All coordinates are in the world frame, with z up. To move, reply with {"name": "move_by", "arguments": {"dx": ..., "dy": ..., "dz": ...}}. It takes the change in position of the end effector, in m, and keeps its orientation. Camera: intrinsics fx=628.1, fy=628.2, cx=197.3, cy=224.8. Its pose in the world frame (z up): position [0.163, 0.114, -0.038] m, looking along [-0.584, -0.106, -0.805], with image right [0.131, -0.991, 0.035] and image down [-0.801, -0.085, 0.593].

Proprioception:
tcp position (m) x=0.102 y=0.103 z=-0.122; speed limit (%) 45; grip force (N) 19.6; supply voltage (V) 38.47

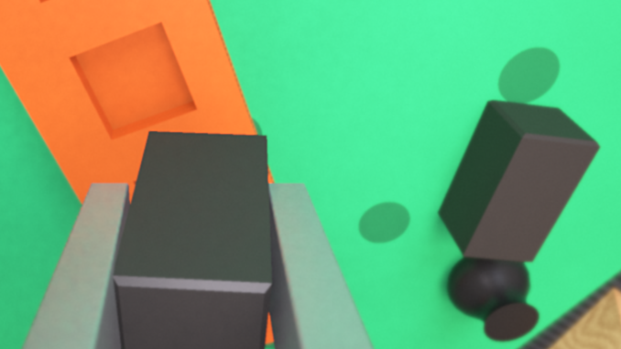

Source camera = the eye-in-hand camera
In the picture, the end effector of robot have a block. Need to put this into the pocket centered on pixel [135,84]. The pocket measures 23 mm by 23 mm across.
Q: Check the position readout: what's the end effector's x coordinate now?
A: 0.102 m
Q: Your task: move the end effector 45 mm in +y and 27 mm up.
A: {"name": "move_by", "arguments": {"dx": 0.000, "dy": 0.045, "dz": 0.027}}
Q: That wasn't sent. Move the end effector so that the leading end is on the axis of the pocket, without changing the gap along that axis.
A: {"name": "move_by", "arguments": {"dx": -0.001, "dy": 0.015, "dz": 0.000}}
